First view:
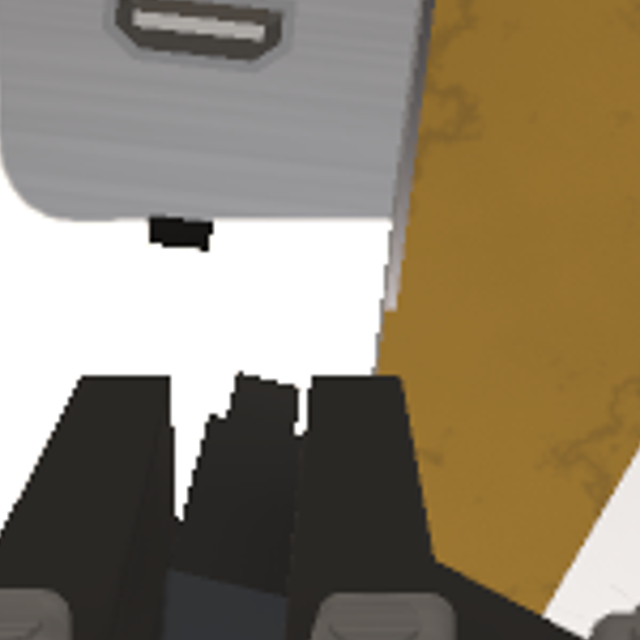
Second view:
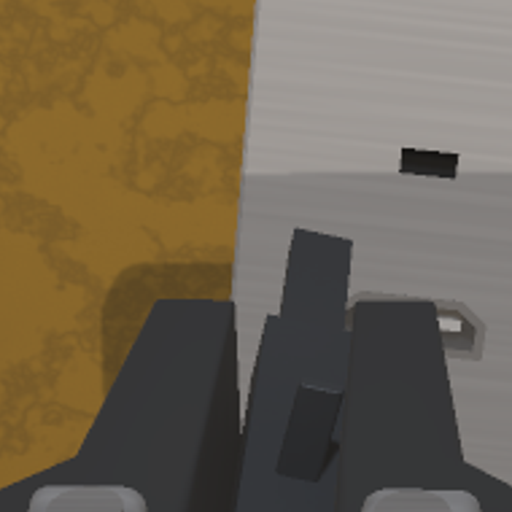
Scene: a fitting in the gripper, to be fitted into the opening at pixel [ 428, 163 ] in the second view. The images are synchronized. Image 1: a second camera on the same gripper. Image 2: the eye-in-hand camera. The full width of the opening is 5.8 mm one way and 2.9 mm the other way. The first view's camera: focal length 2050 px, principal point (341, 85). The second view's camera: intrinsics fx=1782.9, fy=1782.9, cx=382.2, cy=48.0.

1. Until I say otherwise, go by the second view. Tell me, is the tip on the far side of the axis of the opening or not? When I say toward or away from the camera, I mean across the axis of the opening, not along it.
no

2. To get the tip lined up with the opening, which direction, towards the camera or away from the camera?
away

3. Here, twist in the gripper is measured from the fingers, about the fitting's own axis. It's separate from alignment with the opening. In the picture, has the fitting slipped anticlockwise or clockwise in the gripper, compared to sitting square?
clockwise

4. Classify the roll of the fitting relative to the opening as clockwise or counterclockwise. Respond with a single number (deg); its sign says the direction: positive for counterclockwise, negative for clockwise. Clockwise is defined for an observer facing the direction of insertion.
-7

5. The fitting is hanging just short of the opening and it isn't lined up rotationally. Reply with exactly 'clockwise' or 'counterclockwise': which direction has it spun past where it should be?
clockwise

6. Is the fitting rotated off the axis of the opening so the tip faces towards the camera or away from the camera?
towards
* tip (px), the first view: (266, 392)
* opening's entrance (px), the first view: (179, 233)
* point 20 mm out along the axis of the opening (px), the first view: (152, 328)
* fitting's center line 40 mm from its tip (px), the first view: (223, 626)
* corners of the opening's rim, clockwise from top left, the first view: (148, 214), (213, 221), (210, 251), (145, 244)
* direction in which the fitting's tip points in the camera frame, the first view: [0.03, -0.20, 0.98]
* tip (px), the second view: (321, 243)
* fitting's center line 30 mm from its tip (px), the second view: (291, 479)
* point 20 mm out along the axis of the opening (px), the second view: (426, 260)
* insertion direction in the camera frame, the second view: [0.04, -0.38, 0.92]
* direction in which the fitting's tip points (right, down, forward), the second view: [0.04, -0.48, 0.87]
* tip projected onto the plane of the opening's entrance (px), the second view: (337, 129)
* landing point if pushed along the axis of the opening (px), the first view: (284, 272)
